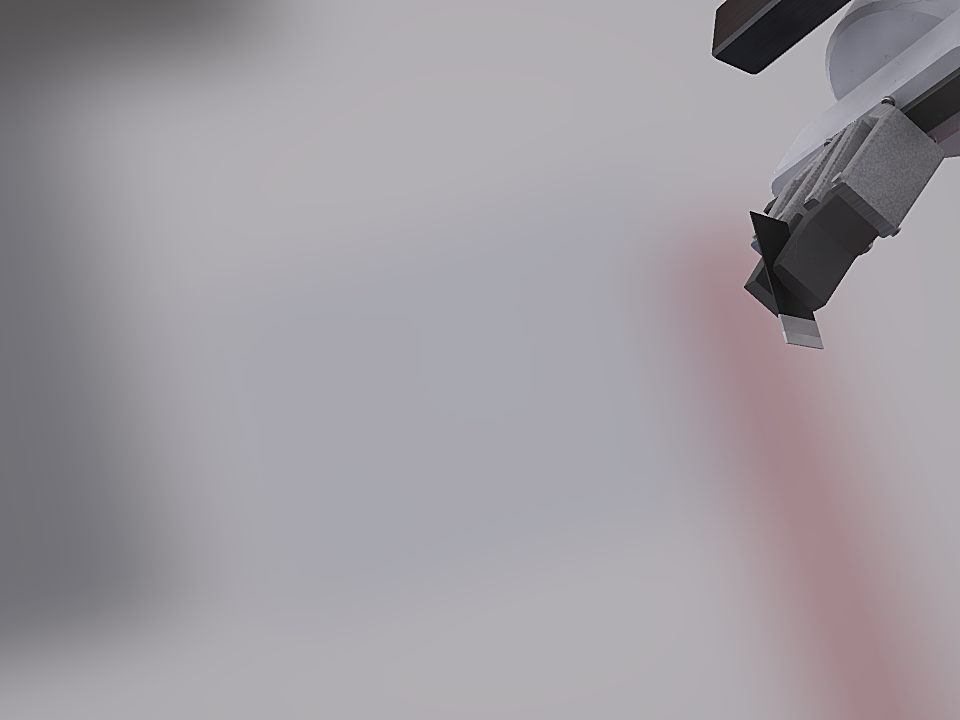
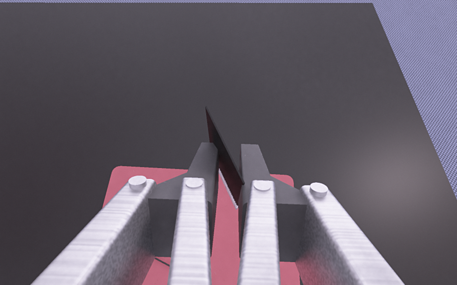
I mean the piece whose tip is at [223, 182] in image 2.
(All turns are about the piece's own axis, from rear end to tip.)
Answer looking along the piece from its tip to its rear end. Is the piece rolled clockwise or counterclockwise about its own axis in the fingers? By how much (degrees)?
27.1° clockwise
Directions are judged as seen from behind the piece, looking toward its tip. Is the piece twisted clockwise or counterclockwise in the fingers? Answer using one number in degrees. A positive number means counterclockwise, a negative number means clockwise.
27.1
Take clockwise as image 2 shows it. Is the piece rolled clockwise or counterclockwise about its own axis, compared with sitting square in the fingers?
counterclockwise
